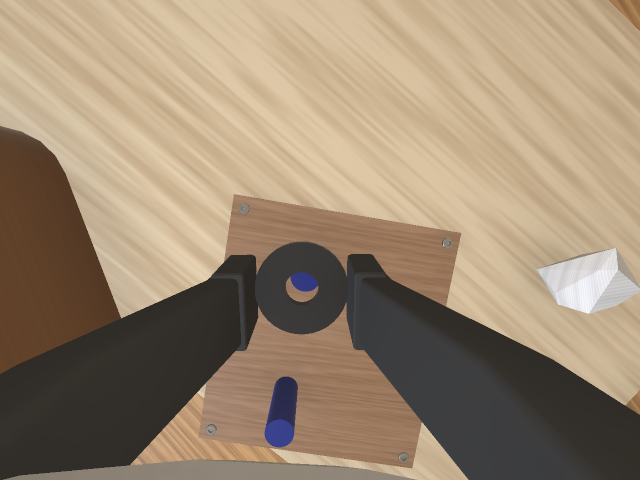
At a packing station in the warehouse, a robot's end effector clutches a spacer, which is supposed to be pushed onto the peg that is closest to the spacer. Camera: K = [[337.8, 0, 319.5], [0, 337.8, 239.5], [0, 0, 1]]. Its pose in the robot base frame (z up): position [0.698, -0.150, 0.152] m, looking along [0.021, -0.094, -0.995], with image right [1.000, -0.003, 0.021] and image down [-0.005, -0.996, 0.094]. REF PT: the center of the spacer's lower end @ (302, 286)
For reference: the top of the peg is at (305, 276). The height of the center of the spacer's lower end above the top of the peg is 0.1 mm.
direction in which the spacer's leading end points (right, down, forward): [-0.02, -0.09, 1.00]
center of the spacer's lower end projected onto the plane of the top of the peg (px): (302, 285)
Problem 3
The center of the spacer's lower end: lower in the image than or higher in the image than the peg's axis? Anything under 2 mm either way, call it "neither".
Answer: lower
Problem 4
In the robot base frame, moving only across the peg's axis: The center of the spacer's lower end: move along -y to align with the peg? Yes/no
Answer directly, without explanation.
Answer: no
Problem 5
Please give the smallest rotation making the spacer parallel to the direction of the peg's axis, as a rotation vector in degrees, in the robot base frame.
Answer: [0, 0, 0]
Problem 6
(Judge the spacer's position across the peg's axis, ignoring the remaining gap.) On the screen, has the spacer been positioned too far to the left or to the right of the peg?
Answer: It has been positioned too far to the left.
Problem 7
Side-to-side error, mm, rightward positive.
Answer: -1.3 mm
